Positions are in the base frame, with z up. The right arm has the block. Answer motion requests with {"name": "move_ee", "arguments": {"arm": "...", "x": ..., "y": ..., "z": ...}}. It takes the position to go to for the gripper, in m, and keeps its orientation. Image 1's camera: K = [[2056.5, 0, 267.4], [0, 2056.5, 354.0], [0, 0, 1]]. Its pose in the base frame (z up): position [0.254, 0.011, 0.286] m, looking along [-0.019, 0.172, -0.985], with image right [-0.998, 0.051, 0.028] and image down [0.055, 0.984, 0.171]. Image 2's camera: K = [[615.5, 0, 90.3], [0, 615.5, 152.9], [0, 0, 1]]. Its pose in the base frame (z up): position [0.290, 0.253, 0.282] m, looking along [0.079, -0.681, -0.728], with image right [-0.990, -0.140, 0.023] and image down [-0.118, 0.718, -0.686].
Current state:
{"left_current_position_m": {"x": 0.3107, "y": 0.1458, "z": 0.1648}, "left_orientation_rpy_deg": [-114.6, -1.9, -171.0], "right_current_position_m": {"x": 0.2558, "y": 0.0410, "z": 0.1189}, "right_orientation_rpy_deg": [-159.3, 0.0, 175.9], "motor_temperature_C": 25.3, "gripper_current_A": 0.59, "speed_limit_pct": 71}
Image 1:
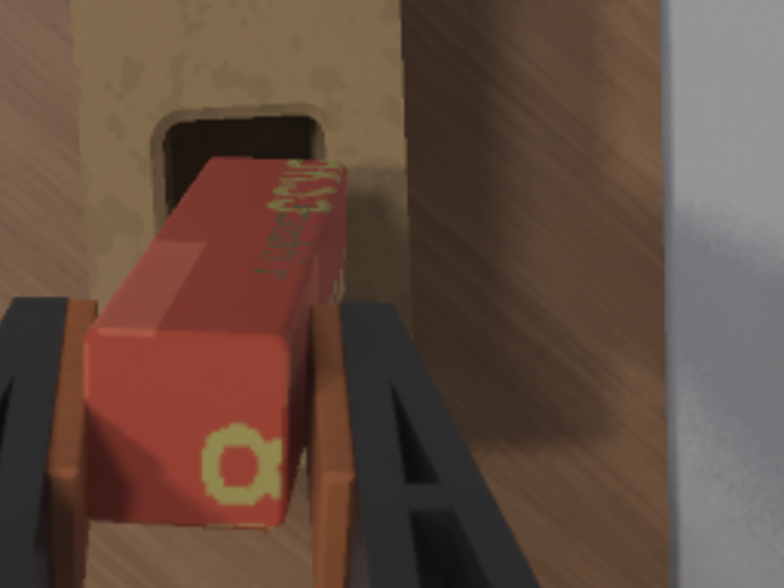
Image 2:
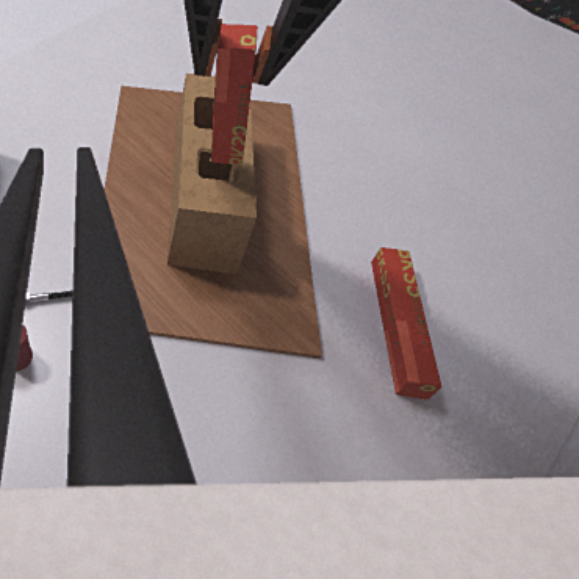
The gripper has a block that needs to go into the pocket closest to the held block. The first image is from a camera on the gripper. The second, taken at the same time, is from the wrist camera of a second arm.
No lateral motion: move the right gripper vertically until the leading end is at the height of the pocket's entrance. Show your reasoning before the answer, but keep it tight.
Now at {"x": 0.2558, "y": 0.0410, "z": 0.1189}
Move by {"x": 0.0000, "y": 0.0000, "z": -0.0117}
x: 0.2558 + 0.0000 = 0.2558
y: 0.0410 + 0.0000 = 0.0410
z: 0.1189 - 0.0117 = 0.1072
Answer: {"name": "move_ee", "arguments": {"arm": "right", "x": 0.2558, "y": 0.0410, "z": 0.1072}}
